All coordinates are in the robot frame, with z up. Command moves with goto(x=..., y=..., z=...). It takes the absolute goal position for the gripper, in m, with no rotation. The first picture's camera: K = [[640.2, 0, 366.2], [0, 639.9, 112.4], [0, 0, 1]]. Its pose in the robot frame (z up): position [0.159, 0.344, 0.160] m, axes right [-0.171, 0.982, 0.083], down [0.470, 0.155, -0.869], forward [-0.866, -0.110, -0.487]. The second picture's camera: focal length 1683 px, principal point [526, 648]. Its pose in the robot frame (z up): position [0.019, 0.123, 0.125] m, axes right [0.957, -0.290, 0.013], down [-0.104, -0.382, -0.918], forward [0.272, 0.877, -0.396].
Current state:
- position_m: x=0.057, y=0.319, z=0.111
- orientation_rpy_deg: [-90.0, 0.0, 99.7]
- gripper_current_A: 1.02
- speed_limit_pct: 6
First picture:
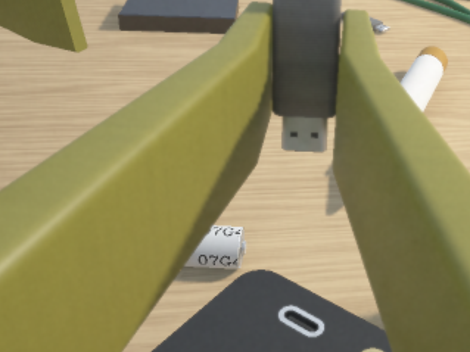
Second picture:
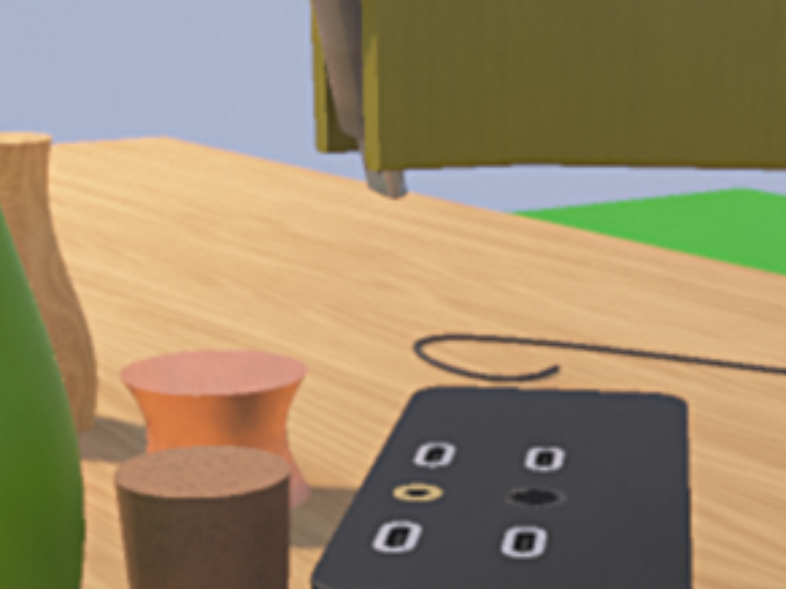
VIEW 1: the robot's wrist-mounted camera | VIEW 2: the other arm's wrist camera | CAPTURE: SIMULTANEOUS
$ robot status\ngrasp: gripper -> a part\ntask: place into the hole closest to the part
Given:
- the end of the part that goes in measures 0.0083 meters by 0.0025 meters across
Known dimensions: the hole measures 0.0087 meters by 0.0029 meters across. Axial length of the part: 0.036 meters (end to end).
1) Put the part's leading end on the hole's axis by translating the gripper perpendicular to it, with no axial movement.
goto(x=0.058, y=0.320, z=0.111)
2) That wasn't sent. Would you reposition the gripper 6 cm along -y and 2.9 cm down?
goto(x=0.057, y=0.259, z=0.082)
